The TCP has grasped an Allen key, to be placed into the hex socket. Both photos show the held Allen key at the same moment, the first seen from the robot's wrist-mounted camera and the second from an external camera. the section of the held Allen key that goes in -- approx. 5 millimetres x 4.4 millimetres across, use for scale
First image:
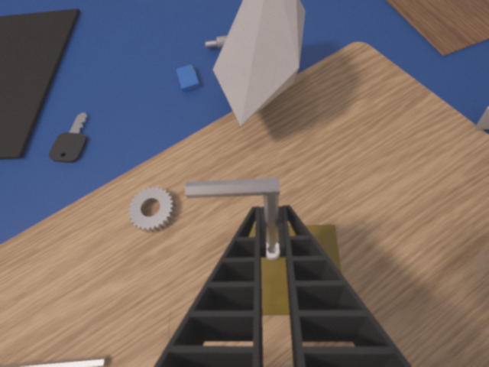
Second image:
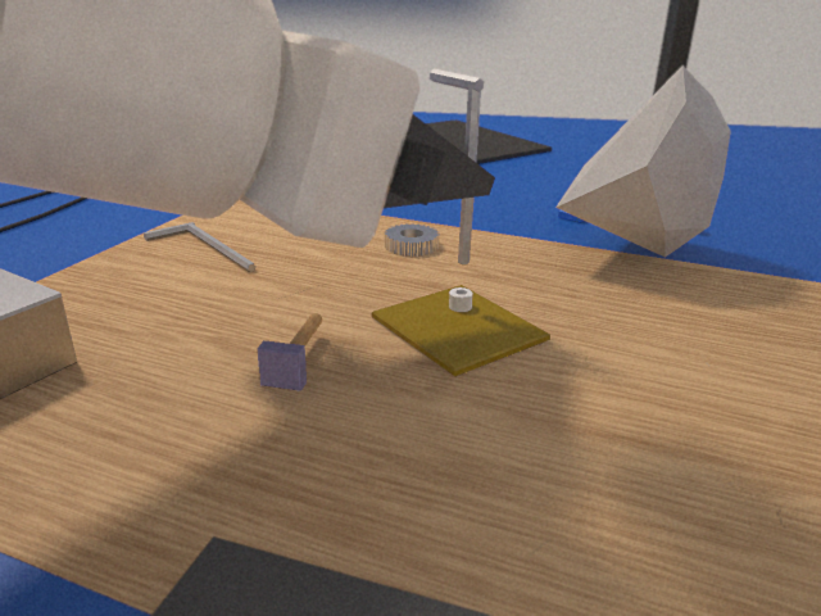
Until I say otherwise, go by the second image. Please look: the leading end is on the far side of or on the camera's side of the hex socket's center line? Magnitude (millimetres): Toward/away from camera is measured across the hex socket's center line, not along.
0 mm
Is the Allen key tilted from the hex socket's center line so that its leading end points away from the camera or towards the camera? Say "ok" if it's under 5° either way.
ok
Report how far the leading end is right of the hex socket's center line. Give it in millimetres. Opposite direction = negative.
0
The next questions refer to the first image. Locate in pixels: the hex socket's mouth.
[271, 249]
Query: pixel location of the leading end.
[271, 243]
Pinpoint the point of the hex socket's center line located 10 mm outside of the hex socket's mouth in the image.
[271, 245]
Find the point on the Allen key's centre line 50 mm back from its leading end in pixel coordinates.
[271, 211]
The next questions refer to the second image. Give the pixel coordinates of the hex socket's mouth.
[461, 292]
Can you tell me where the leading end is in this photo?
[463, 262]
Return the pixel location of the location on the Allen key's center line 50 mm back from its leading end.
[471, 143]
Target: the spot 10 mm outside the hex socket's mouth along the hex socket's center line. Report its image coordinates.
[462, 270]
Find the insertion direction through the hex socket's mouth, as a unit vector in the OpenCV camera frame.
[-0.02, 0.89, 0.45]
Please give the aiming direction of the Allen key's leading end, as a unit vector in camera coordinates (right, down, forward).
[-0.02, 0.89, 0.46]
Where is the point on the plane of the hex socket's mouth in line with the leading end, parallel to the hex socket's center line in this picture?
[461, 292]
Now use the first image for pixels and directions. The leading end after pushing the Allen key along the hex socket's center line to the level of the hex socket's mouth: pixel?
[272, 248]
